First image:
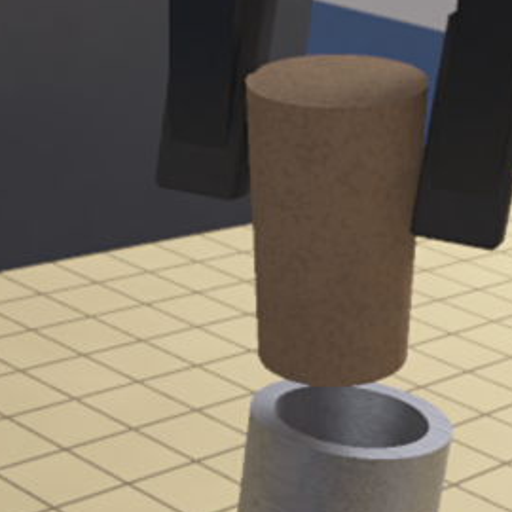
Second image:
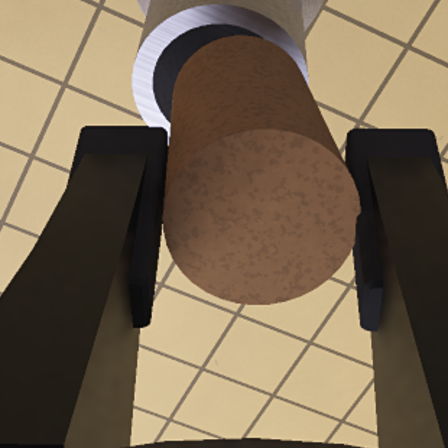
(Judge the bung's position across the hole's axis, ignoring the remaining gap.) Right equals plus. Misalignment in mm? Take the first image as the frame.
-3.4 mm
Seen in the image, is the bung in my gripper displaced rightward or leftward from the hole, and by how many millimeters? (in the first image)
Leftward, 3.4 mm
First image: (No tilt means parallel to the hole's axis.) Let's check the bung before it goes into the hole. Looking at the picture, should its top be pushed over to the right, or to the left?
Right
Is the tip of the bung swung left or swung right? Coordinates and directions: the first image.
It's swung right.
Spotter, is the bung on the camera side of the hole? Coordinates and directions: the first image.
Yes
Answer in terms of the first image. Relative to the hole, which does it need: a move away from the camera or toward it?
away
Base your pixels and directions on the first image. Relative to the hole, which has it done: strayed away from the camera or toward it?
toward
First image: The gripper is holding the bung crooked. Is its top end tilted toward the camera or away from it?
toward
